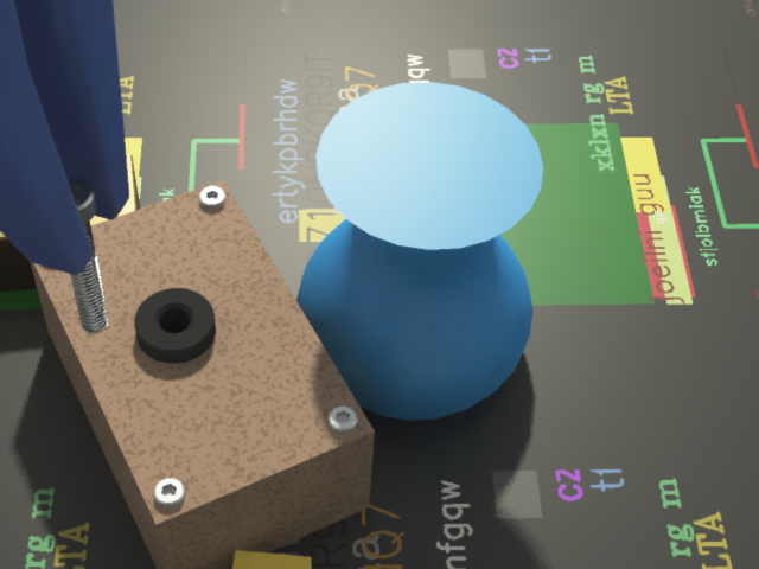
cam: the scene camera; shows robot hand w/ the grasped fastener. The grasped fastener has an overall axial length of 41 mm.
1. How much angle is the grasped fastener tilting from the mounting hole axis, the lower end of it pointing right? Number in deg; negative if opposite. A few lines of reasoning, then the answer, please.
Lower end at (94, 323)
10 mm back along its center line: (88, 294)
If it were straight, that would be at (88, 296)
The difference has a component of 0.4 px right
At about 4.82 px/mm, that's 0.4 / 4.82 = 0.1 mm
Its rear end leans asin(0.1 / 10) = 1° that way, so its lower end points left
Answer: -1
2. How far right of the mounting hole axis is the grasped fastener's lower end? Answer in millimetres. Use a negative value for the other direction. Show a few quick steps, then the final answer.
Lower end at (94, 323), mounting hole at (174, 318)
Gap along the axis ≈ 23.9 mm
Pushed straight in, it lands at (107, 384)
Its miss has a component of 77.2 px left
Scale that way ≈ 4.3 px/mm
Offset = 77.2 / 4.3 = 18.0 mm
Answer: -18.0
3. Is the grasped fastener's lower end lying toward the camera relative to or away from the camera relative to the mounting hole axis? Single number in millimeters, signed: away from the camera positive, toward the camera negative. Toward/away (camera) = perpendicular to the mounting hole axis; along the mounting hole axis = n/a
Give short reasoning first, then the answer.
Lower end at (94, 323), mounting hole at (174, 318)
Gap along the axis ≈ 23.9 mm
Pushed straight in, it lands at (107, 384)
Its miss has a component of 53.6 px toward the camera
Scale that way ≈ 3.45 px/mm
Offset = 53.6 / 3.45 = 15.5 mm
Answer: -15.5
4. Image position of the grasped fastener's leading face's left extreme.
(81, 326)
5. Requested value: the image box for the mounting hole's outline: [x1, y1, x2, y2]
[158, 305, 190, 331]
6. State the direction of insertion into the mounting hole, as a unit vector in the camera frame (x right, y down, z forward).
[-0.04, 0.61, 0.79]
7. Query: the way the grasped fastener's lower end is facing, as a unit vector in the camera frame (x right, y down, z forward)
[-0.04, 0.64, 0.77]
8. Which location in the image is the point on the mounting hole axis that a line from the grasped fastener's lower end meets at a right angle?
(166, 256)
